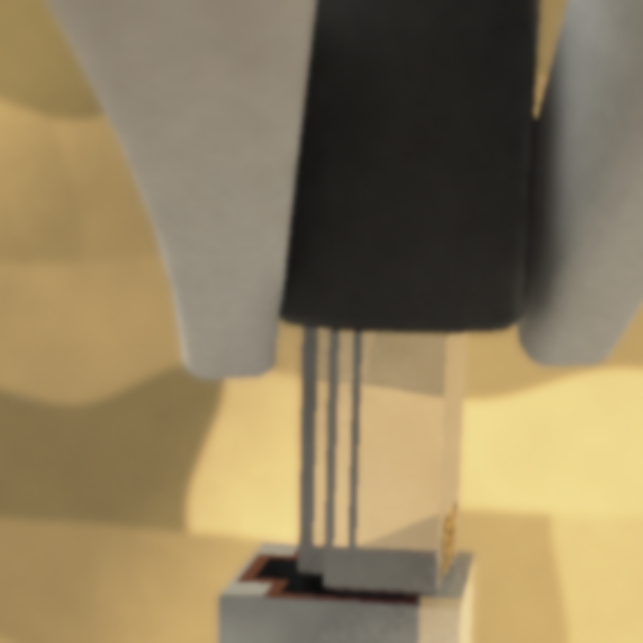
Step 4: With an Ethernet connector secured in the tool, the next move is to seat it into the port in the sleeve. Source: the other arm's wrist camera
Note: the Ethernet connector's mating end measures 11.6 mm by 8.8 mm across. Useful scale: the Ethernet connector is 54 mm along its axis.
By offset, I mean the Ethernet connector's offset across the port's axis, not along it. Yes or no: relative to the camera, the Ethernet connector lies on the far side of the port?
No
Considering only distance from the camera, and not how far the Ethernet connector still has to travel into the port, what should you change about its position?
Move it farther from the camera
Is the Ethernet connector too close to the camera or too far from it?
Too close
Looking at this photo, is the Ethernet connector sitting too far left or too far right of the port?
It's sitting too far right.
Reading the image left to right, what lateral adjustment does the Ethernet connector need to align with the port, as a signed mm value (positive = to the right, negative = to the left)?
-2.4 mm
